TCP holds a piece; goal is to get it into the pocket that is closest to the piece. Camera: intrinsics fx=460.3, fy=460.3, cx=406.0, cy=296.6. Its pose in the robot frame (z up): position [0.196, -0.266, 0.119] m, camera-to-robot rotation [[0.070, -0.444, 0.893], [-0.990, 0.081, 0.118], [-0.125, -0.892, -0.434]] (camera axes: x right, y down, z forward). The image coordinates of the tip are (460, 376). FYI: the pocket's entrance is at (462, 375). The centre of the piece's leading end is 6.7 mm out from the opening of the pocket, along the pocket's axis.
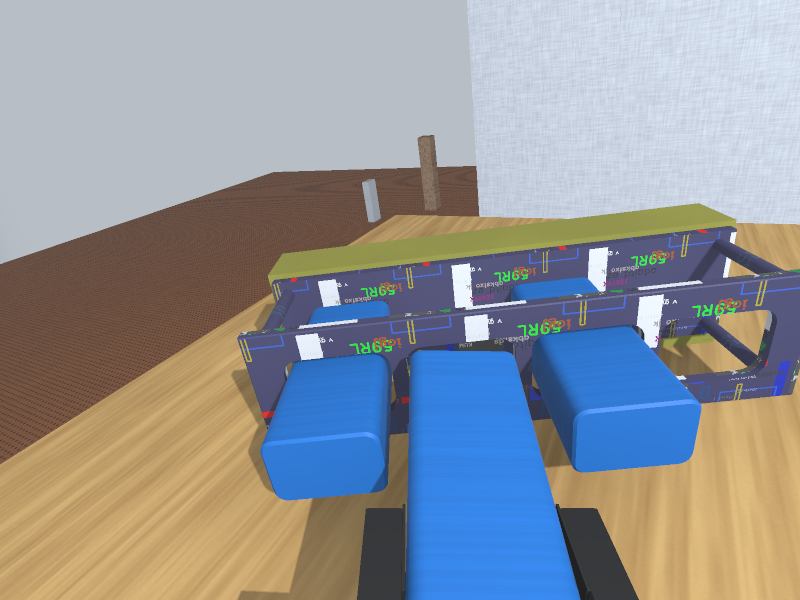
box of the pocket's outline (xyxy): [404, 336, 517, 411]
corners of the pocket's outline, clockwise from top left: (404, 349), (515, 336), (517, 400), (413, 411)
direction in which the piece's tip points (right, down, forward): [0.02, -0.54, 0.84]
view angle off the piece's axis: 42.9°
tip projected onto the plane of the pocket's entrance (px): (458, 363)
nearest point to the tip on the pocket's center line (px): (464, 388)
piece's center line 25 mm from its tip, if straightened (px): (471, 433)
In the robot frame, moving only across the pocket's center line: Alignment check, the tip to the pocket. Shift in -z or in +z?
-z
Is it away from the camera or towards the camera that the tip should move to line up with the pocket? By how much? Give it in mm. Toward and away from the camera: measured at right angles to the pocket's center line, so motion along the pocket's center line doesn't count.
5 mm away
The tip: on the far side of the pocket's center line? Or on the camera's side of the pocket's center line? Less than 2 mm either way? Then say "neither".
camera's side
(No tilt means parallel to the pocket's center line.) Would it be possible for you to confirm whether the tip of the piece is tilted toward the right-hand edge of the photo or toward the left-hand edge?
It is tilted toward the right-hand edge.
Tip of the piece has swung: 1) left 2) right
2
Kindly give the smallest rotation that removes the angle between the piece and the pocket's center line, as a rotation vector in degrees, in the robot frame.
[-1, 7, 2]
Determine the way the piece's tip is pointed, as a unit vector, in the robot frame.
[0.99, 0.04, 0.12]
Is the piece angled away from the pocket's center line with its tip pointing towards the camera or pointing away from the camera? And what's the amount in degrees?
6.6° towards
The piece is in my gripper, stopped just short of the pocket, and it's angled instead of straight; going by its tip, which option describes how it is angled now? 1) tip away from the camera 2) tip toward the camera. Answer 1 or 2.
2
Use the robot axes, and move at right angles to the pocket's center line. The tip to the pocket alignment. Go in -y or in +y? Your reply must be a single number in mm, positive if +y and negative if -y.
-1
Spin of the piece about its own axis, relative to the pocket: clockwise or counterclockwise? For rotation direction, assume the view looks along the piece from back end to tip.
clockwise
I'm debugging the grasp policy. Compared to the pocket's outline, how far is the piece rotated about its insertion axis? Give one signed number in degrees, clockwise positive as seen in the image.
7.2°
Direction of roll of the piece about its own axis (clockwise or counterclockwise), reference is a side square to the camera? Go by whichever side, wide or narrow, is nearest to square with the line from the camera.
clockwise
